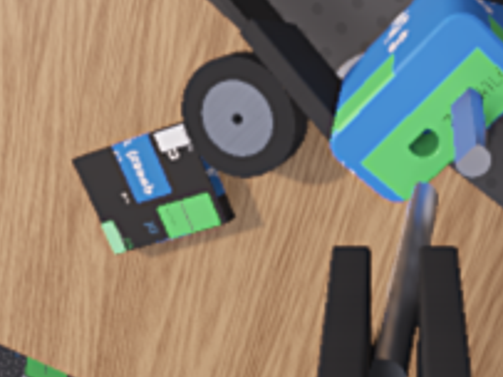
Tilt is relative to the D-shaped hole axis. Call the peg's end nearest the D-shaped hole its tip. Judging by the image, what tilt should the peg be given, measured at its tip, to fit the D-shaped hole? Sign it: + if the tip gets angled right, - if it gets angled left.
-5°
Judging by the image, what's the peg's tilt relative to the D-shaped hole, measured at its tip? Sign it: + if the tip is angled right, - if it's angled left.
5°
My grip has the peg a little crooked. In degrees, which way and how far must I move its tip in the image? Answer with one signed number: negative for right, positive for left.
5°
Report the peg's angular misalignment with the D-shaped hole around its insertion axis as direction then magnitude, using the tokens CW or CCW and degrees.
CCW 26
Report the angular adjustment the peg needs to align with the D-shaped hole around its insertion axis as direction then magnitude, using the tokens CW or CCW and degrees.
CW 26
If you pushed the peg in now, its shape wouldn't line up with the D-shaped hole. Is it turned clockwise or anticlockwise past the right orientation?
It's turned anticlockwise past it.
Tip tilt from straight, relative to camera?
3° away from the camera.
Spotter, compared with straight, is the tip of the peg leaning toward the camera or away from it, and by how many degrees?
Away from the camera, 3°
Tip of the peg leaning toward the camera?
No
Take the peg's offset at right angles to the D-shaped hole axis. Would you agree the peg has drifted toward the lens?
Yes
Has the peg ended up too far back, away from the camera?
No
